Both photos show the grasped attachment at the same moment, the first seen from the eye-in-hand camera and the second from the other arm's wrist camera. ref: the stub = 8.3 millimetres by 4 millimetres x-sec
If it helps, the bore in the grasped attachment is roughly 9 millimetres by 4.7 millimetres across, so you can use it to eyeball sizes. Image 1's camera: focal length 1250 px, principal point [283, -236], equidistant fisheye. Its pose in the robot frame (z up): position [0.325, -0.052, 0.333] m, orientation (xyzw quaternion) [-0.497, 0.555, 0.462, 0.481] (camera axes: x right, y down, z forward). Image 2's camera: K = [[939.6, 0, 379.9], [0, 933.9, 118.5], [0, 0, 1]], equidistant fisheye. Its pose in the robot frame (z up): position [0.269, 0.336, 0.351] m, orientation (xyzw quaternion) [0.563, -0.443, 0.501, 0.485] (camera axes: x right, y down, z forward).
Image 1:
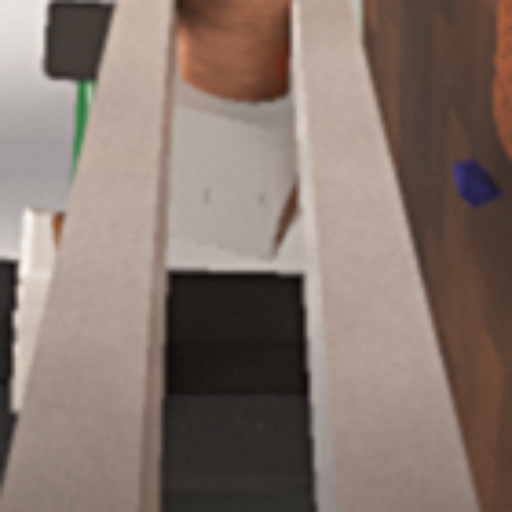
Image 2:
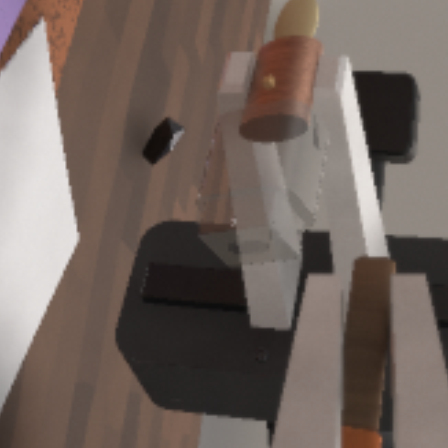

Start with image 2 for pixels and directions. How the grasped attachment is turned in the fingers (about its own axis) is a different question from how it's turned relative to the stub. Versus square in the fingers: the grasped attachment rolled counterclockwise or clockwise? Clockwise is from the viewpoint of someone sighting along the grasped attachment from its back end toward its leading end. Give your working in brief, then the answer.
Across its leading end, its midline runs from [211, 252] to [285, 242]
Square in the fingers, that would run from [206, 244] to [290, 250]
So it's rolled about 20° clockwise
Answer: Clockwise

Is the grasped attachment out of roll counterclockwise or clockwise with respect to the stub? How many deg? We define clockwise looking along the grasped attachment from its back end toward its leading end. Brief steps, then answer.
Across its leading end, its midline runs from [211, 252] to [285, 242]
Matched to the stub, that would run from [206, 244] to [290, 250]
So it's rolled about 20° clockwise
Answer: 20° clockwise

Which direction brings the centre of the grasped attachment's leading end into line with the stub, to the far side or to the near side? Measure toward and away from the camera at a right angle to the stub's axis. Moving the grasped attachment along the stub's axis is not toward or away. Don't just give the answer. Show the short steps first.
Image 2: leading end at [247, 247], stub at [375, 259]
Image 1: leading end at [234, 220], stub at [75, 217]
Let g be the gap along the axis, d the offset away from image 2's camera, and s the offset to the right in image 2
s ≈ -25.5 mm
In image 2 it looks -0.8 mm out along the axis: 0.85 g - 0.52 d - 0.04 s = -0.8
In image 1 it looks -3.8 mm out along the axis: 0.66 g - 0.75 d = -3.8
Solving: g = 2.1 mm, d = 6.9 mm
Answer: Near side

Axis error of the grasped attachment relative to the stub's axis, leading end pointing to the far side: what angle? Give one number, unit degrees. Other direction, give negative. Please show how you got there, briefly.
Leading end at [247, 247]
50 mm back along its center line: [286, 67]
If it were straight, that would be at [286, 70]
The difference has a component of 2.3 px to the near side
At about 2.85 px/mm, that's 2.3 / 2.85 = 0.8 mm
Its back end leans asin(0.8 / 50) = 1° that way, so its leading end points to the far side
Answer: 1
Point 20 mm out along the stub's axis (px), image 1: [64, 133]
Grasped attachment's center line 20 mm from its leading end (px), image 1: [234, 134]
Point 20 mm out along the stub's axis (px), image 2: [384, 178]
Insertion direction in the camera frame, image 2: [-0.10, 0.76, -0.65]
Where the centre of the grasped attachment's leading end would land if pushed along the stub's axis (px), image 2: [246, 255]
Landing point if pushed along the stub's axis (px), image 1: [234, 228]
